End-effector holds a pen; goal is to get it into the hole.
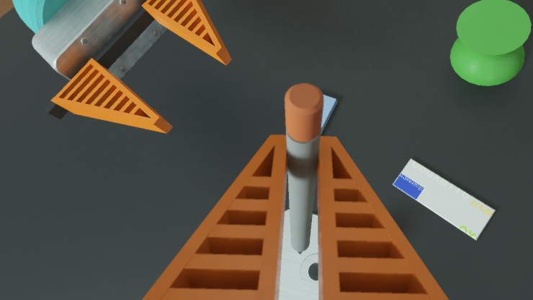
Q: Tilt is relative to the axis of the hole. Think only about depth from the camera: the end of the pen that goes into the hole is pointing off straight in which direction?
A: Away from the camera
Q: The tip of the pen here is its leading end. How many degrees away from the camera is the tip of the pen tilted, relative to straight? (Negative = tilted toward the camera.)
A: 14°
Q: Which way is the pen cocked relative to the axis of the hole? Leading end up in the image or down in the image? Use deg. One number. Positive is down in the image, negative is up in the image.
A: 12
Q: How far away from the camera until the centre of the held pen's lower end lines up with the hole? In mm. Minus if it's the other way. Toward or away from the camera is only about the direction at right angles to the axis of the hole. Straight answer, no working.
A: 0.9
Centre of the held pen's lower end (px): (300, 253)
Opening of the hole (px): (316, 271)
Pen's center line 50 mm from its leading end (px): (300, 222)
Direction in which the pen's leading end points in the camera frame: [-0.03, 0.54, 0.84]
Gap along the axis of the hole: 43.0 mm
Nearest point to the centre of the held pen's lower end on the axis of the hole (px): (294, 265)
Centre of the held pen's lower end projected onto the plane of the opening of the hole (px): (320, 261)
